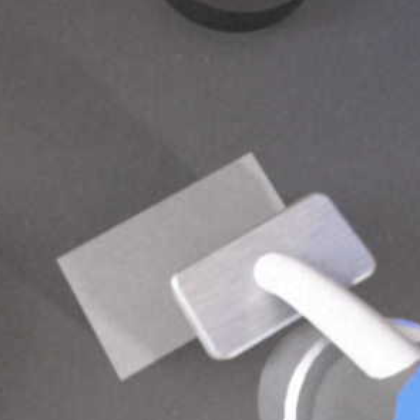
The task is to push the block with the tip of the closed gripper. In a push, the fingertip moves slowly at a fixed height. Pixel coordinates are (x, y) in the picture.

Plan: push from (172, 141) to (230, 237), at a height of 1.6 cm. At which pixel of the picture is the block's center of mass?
(178, 269)

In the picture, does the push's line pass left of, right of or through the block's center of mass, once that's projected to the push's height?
Right of it

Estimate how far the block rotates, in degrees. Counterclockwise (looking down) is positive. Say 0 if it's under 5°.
-31
